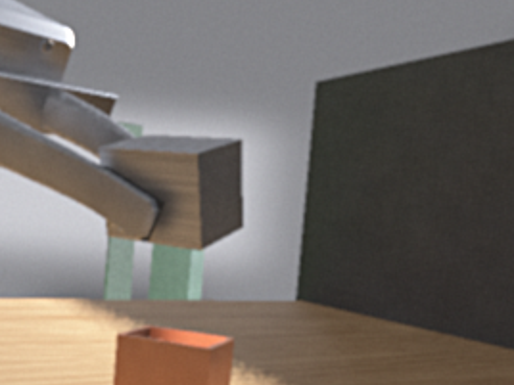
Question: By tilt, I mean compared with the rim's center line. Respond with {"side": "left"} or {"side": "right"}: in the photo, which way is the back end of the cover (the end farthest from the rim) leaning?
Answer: {"side": "left"}
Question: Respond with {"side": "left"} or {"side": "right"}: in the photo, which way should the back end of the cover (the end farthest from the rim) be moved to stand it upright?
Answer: {"side": "right"}
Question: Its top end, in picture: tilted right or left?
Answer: left
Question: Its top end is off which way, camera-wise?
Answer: Toward the camera.
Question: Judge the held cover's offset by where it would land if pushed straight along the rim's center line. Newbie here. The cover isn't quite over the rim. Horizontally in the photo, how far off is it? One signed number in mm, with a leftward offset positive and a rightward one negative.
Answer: +2.7 mm
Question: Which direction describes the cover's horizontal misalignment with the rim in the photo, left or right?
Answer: Left
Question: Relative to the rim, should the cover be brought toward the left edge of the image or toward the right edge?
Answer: It should be brought toward the right edge.
